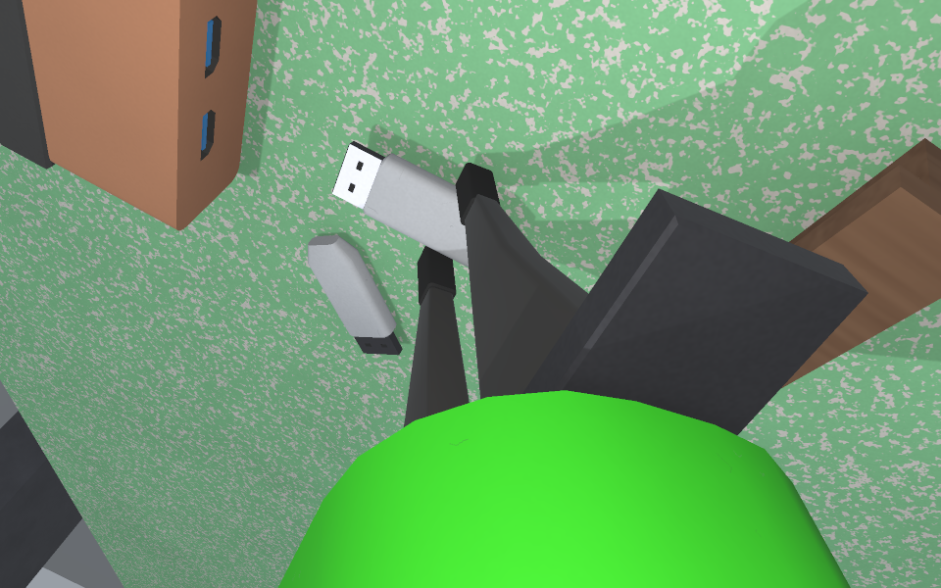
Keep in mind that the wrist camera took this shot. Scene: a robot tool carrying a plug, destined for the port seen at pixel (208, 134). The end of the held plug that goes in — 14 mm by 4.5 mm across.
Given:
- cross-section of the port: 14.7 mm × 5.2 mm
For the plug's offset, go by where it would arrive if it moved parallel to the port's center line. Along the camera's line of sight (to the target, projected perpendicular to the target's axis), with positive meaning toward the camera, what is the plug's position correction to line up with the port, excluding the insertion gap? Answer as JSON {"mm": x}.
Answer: {"mm": 1.7}

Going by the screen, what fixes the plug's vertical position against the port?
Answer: Bring it lower

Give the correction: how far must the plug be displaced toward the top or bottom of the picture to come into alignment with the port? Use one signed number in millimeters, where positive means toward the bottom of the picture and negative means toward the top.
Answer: +8.9 mm

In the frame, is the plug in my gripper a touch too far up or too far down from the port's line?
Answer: up
